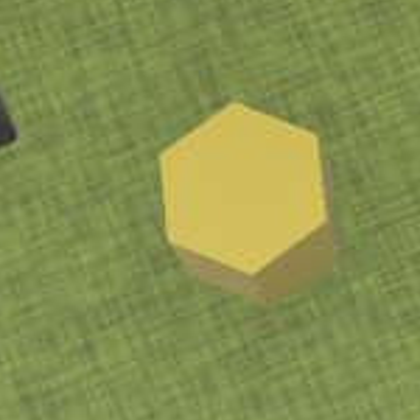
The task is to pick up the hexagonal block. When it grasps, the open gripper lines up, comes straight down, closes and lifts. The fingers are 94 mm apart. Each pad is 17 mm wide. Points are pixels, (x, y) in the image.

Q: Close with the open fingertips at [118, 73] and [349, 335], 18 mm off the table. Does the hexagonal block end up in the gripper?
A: Yes
